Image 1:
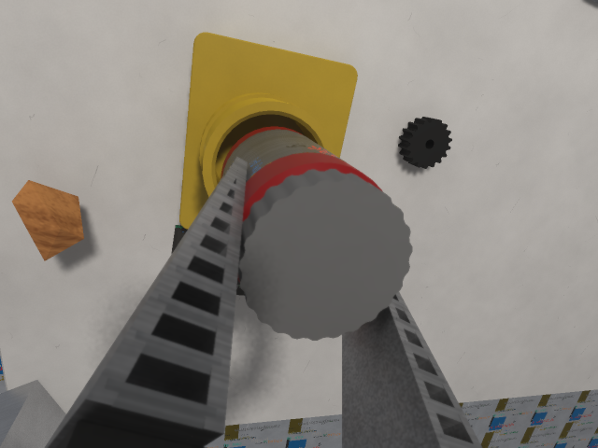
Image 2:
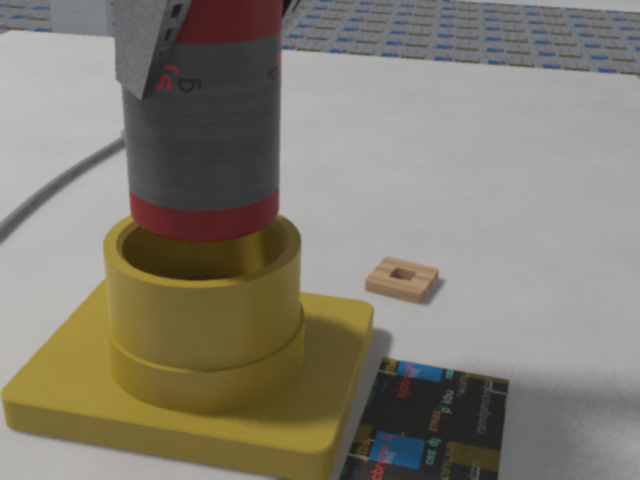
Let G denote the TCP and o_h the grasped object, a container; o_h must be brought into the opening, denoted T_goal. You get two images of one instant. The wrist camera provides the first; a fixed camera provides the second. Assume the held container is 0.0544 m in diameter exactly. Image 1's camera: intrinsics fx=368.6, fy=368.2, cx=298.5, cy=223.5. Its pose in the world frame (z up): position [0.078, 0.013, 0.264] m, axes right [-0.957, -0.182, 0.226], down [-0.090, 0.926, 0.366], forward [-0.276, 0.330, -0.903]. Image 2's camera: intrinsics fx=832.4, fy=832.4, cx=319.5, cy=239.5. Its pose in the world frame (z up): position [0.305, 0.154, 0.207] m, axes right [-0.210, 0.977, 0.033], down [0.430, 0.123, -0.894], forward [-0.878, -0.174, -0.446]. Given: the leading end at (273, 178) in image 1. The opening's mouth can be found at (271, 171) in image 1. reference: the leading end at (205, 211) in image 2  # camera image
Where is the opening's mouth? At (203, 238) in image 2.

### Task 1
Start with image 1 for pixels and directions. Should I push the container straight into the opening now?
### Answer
Yes. It's lined up and straight, so guide it straight in.
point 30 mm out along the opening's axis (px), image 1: (281, 186)
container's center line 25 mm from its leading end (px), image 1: (282, 192)
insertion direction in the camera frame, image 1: [-0.23, -0.37, 0.90]
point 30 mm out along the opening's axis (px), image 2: (201, 164)
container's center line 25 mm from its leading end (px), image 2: (203, 148)
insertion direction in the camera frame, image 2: [-0.03, 0.89, 0.45]
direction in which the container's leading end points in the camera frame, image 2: [-0.04, 0.90, 0.44]
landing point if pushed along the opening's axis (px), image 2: (206, 239)
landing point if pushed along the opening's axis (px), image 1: (270, 173)
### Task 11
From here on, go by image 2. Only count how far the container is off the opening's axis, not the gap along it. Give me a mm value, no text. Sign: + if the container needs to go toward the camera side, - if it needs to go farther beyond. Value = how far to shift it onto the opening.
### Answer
-1
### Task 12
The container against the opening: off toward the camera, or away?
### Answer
toward the camera
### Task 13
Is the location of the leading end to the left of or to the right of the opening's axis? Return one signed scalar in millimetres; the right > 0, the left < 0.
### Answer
1
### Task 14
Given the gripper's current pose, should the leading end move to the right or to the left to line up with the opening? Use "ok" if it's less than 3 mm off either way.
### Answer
ok
